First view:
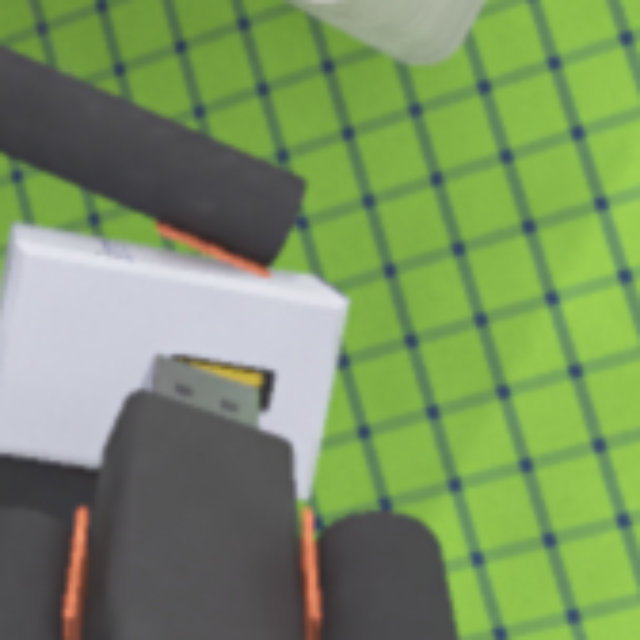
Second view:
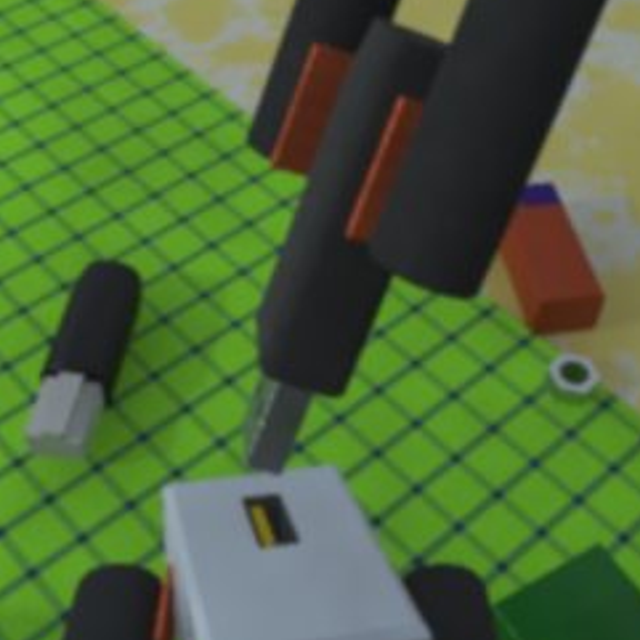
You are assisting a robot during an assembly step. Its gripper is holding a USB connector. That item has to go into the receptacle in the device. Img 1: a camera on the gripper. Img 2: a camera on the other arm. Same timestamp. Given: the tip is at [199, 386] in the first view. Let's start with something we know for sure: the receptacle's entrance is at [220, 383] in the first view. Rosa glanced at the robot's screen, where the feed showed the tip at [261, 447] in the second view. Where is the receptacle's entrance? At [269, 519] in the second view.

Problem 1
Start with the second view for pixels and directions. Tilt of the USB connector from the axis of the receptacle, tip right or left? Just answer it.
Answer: left
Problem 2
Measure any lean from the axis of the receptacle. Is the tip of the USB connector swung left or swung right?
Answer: It's swung left.
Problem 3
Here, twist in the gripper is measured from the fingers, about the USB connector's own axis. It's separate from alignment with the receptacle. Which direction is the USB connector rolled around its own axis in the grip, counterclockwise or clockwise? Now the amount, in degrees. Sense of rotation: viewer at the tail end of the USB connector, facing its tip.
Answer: clockwise, 22 degrees
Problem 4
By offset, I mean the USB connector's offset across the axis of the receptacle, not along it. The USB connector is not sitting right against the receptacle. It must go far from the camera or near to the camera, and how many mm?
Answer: Far from the camera, by 4.8 mm.
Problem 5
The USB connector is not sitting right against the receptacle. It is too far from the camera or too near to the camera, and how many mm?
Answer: Too near to the camera, by 4.8 mm.
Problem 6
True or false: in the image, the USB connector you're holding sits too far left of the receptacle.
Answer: True
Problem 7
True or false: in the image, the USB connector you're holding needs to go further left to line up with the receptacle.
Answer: False
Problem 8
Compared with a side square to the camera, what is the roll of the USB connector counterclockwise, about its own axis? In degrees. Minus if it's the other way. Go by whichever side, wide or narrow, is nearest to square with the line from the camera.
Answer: 11
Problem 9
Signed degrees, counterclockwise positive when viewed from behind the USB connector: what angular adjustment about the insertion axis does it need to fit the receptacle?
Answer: +9
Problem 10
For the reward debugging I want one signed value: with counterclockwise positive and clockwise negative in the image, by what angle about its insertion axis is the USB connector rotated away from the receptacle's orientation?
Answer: -9°
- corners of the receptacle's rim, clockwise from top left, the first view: [171, 352], [277, 370], [268, 413], [162, 396]
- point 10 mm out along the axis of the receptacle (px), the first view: [234, 403]
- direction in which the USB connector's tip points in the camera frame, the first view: [-0.01, -0.39, 0.92]
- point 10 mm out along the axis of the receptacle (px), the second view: [268, 446]
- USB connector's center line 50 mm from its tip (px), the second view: [421, 38]
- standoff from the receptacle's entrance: 12.3 mm
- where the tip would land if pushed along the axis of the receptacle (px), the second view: [263, 540]
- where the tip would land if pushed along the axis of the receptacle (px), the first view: [184, 362]
